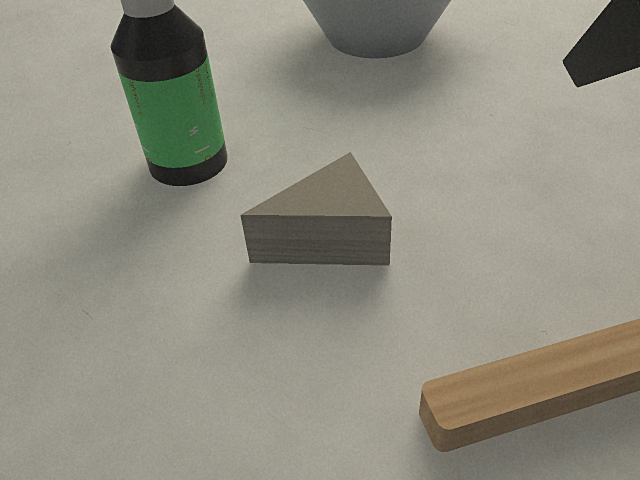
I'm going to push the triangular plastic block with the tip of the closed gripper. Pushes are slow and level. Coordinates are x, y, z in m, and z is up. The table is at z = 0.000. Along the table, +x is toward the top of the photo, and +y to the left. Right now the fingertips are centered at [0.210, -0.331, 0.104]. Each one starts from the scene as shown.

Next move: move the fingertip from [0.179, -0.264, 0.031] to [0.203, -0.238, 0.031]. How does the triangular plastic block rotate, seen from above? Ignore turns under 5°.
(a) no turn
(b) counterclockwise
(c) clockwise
b

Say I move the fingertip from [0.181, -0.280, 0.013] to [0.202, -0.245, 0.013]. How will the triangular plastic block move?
It slides along with almost no turn.

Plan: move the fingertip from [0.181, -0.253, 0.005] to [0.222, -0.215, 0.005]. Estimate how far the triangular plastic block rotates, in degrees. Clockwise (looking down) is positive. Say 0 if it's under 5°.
-32

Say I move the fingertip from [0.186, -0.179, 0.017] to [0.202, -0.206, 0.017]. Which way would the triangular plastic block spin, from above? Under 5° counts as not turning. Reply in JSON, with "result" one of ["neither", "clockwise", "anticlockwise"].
{"result": "clockwise"}

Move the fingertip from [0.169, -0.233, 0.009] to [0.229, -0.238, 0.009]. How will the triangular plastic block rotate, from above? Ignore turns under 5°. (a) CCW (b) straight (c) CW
a
